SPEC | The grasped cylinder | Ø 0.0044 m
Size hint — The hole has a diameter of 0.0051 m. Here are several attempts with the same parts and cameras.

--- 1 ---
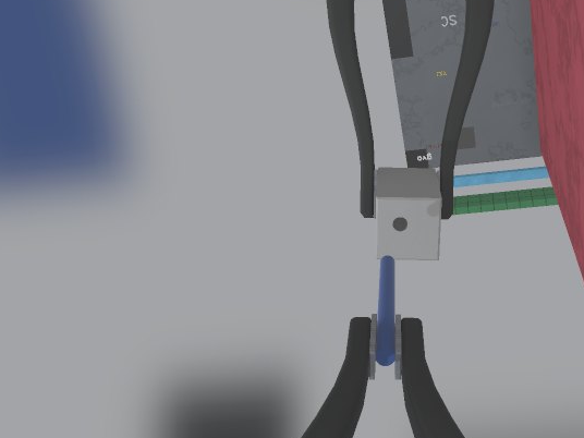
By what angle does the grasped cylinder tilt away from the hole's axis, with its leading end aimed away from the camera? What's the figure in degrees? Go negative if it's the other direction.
+2
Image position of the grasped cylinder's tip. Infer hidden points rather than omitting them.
[387, 262]
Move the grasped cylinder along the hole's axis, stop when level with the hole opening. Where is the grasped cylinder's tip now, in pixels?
[388, 235]
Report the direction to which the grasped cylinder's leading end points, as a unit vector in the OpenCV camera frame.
[-0.03, -0.25, 0.97]

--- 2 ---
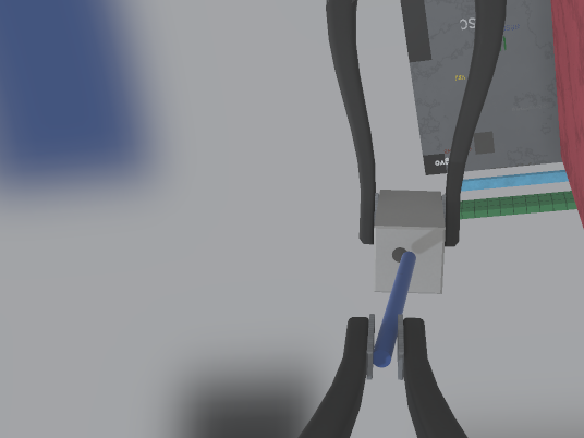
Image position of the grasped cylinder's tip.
[408, 258]
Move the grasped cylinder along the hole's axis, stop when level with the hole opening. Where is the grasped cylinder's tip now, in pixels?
[409, 252]
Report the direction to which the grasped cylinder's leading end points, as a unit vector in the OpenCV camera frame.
[0.10, -0.28, 0.95]

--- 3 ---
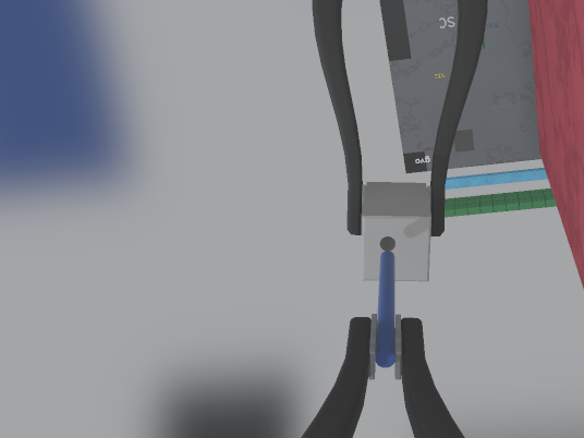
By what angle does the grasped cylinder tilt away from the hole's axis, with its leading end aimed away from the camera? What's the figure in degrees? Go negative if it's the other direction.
0
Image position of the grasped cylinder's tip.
[387, 257]
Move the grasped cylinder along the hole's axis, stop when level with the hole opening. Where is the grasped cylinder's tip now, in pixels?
[387, 243]
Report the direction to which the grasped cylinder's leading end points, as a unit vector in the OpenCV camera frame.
[-0.03, -0.29, 0.96]

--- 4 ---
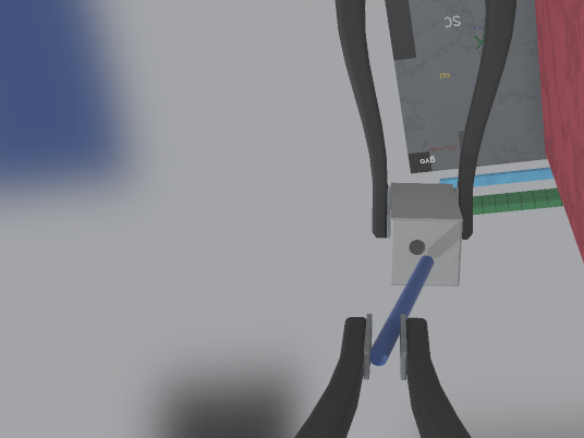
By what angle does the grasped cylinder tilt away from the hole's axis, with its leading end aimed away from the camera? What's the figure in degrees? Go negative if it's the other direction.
+3
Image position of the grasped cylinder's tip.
[426, 262]
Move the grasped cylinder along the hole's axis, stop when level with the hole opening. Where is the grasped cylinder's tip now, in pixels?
[426, 256]
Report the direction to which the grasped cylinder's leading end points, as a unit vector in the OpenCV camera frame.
[0.21, -0.26, 0.94]

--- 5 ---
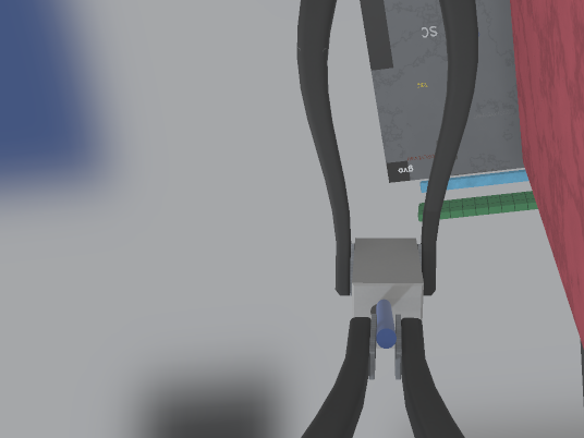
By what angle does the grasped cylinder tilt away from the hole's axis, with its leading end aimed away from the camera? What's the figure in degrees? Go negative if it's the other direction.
+20
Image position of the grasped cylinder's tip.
[383, 306]
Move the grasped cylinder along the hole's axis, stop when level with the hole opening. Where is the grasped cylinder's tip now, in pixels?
[383, 304]
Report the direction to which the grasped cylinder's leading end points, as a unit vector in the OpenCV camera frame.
[-0.05, 0.06, 1.00]

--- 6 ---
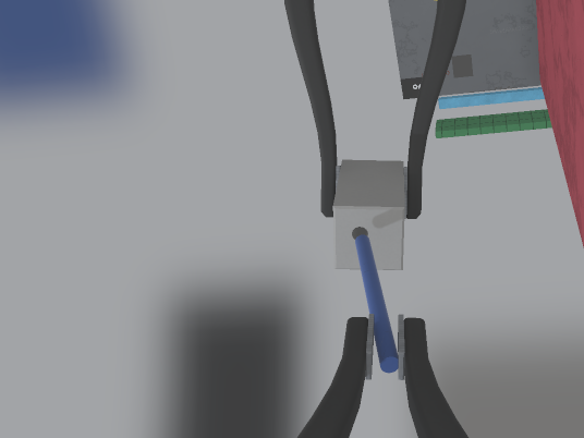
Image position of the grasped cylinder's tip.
[362, 241]
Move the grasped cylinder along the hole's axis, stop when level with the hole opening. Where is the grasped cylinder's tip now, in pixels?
[363, 230]
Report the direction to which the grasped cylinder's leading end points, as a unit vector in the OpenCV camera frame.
[-0.17, -0.40, 0.90]

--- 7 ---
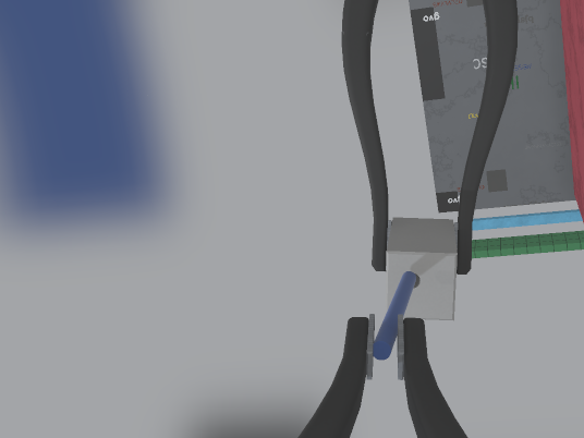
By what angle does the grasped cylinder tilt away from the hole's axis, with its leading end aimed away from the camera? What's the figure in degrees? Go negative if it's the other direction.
+5
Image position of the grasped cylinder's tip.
[409, 278]
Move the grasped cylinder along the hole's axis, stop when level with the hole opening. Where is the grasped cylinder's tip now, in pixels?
[409, 273]
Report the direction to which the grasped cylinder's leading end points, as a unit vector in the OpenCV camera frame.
[0.10, -0.14, 0.98]

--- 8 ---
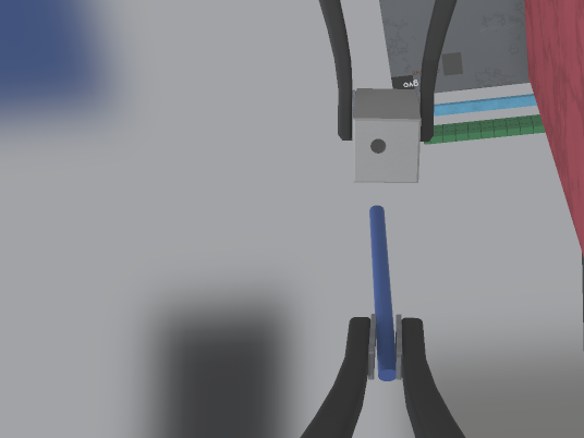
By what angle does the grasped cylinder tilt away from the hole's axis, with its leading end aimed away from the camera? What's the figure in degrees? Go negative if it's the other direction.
-15
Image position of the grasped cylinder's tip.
[376, 211]
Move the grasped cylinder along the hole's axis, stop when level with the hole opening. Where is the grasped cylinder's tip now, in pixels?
[377, 174]
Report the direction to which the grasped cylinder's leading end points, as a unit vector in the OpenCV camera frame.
[-0.08, -0.61, 0.79]
